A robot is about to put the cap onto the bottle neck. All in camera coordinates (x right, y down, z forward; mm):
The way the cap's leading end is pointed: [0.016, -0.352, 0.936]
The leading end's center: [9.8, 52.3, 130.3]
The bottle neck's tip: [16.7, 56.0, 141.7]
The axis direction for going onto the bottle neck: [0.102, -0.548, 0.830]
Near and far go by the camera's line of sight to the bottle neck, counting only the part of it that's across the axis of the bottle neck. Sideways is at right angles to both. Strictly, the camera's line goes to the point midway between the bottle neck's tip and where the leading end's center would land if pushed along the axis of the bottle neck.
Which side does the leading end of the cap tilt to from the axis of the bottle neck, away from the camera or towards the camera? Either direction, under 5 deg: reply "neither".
away
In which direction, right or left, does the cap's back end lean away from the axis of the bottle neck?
right
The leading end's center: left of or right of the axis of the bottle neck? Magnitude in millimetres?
left, 6 mm
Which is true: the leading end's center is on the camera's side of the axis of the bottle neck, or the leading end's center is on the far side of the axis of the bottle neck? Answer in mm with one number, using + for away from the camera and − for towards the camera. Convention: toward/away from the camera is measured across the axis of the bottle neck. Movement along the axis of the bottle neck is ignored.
-10
